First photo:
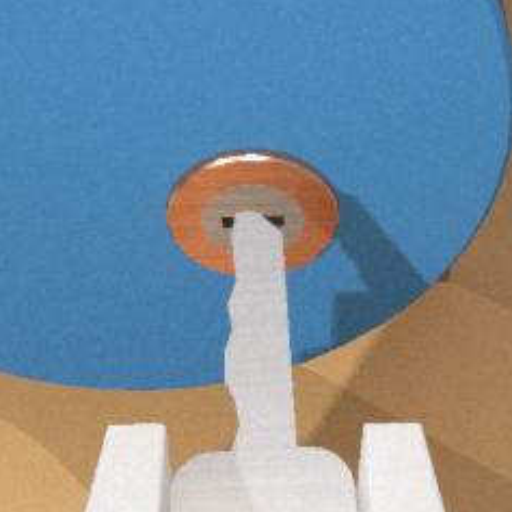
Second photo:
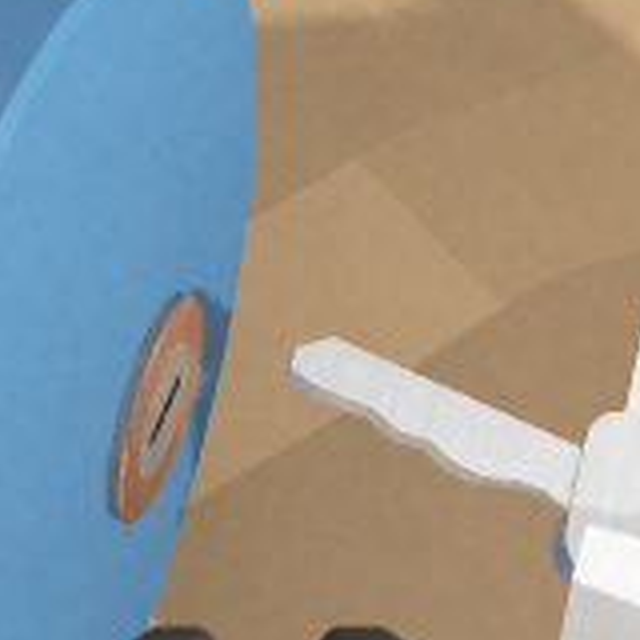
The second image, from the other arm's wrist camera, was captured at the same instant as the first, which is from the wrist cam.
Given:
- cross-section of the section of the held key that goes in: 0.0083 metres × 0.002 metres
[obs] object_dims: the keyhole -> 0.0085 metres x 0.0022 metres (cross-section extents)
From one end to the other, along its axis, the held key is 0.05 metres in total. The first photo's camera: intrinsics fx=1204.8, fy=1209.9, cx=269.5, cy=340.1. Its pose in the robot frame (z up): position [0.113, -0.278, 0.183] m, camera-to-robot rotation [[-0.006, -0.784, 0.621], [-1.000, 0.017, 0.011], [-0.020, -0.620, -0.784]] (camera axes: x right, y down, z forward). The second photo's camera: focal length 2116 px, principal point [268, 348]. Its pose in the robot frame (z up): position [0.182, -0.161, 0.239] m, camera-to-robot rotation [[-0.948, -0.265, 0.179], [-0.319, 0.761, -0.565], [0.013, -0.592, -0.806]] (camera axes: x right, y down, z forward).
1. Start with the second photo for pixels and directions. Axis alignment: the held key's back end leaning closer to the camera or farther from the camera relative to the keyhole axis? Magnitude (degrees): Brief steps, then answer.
If it were straight, the held key would be seen about 80° from end-on
It's seen about 97° from end-on
Its back end leans 97 - 80 = 17° farther from the camera, so its leading end points closer to the camera
=> Farther, 17°
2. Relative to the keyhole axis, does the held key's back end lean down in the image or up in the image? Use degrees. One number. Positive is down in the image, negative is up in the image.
8
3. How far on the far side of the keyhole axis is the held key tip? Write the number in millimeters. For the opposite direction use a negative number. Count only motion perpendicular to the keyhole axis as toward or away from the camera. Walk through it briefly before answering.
The second photo: leading end at [290, 362], keyhole at [164, 411]
The first photo: leading end at [246, 215], keyhole at [252, 221]
Let g be the gap along the axis, d the offset away from the second photo's camera, and s the offset downward in the second photo
s ≈ -7.9 mm
In the second photo it looks 10.1 mm out along the axis: 0.98 g + 0.22 d = 10.1
In the first photo it looks -0.8 mm across the axis (right is positive): 0.58 d - 0.81 s = -0.8
Solving: g = 13.1 mm, d = -12.4 mm
=> -12.4
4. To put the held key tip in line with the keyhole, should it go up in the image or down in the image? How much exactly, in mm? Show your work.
Leading end at [290, 362], keyhole at [164, 411]
Gap along the axis ≈ 13.2 mm
Pushed straight in, it lands at [159, 326]
Its miss has a component of 80.5 px up in the image
Scale that way ≈ 10.14 px/mm
Offset = 80.5 / 10.14 = 7.9 mm
=> Down, 7.9 mm
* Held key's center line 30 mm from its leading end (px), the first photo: [260, 455]
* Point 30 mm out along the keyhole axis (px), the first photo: [252, 398]
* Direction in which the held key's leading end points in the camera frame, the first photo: [-0.06, -0.94, 0.34]
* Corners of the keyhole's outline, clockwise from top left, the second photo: [178, 372], [179, 385], [150, 450], [149, 438]
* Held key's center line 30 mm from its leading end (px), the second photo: [572, 488]
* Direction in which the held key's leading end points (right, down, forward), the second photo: [-0.91, -0.40, -0.11]
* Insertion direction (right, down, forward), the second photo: [-0.95, -0.26, 0.18]
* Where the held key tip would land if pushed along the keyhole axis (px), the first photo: [246, 141]
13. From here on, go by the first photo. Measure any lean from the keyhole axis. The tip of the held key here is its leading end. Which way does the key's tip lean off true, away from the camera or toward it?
Toward
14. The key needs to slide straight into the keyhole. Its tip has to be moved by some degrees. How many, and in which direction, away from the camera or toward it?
19 degrees, away from the camera.
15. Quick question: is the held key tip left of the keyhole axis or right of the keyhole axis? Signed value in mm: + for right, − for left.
-0.9
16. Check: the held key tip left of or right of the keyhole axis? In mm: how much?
Left, 0.9 mm
